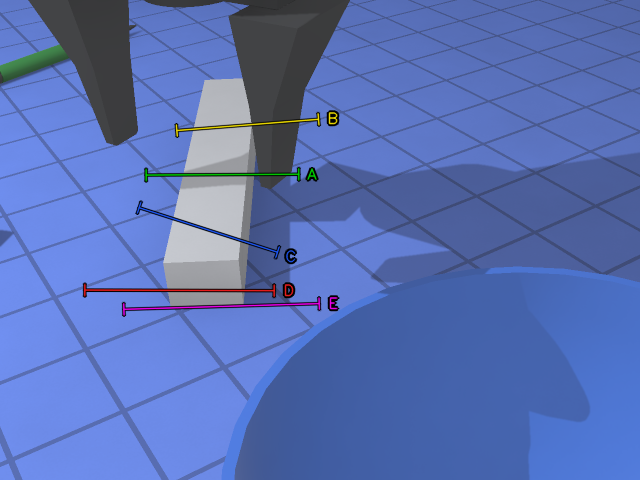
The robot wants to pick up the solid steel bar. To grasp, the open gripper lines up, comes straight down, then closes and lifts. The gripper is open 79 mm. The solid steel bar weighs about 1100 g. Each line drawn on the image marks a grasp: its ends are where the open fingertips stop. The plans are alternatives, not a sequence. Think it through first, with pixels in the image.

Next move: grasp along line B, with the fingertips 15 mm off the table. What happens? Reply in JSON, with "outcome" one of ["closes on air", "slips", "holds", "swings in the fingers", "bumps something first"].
Open fingertips: [176, 130] and [318, 119]
Way in: clear.
The fingers overlap it by 9 mm from their tips.
Width at the pads: 33 mm
Once gripped, the pads press on it about 10° from head-on.
Weight: about 1100 g
Center of mass: [220, 173], 48 mm horizontally from the middle of where it's gripped
That's more twist than the pads can resist.
Answer: {"outcome": "swings in the fingers"}

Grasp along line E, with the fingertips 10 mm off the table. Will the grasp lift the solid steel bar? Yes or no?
Open fingertips: [123, 309] and [319, 303]
Way in: clear.
Between the pads: nothing. They close 4 mm to the side of it.
Answer: No

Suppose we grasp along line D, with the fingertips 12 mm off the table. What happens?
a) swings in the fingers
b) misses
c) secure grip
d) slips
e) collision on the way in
Open fingertips: [84, 290] and [274, 290]
Way in: clear.
The fingers overlap it by 12 mm from their tips.
Width at the pads: 30 mm
Once gripped, the pads press on it head-on.
Weight: about 1100 g
Center of mass: [220, 173], 93 mm horizontally from the middle of where it's gripped
That's more twist than the pads can resist.
Answer: a

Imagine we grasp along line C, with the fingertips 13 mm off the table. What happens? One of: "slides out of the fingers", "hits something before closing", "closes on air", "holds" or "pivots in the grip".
Open fingertips: [139, 207] and [277, 252]
Way in: clear.
The fingers overlap it by 11 mm from their tips.
Width at the pads: 46 mm
Once gripped, the pads press on it about 30° from head-on.
Weight: about 1100 g
Center of mass: [220, 173], 56 mm horizontally from the middle of where it's gripped
That's more twist than the pads can resist.
Answer: pivots in the grip
